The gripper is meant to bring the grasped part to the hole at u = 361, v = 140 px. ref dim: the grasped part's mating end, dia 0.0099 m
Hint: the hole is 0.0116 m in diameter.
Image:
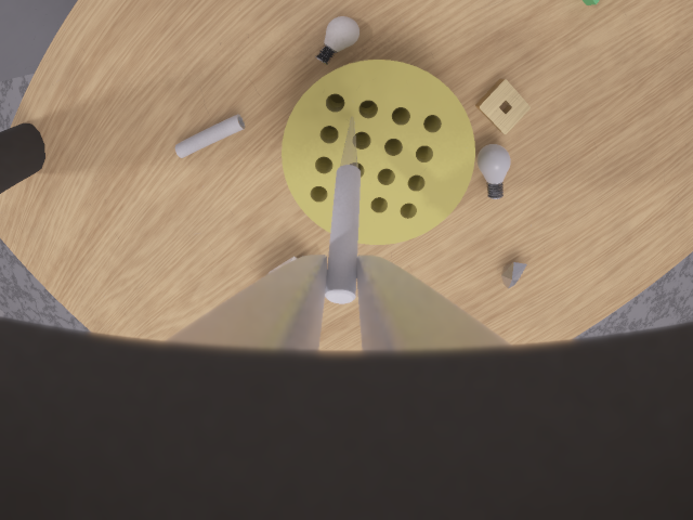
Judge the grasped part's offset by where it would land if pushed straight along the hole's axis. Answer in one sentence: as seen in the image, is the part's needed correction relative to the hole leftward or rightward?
Its needed correction is rightward.
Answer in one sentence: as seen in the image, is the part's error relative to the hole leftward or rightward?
Its error is leftward.
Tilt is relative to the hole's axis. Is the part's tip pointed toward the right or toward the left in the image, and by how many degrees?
Toward the right, 2°
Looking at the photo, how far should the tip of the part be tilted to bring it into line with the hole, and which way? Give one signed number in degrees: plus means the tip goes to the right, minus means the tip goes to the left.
-2°
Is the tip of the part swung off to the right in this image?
Yes.
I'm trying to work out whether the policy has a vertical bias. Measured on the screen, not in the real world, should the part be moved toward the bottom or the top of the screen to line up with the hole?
Bottom
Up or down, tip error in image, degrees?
Up 28°
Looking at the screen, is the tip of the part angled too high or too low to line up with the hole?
Too high
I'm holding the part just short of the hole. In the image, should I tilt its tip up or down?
Down
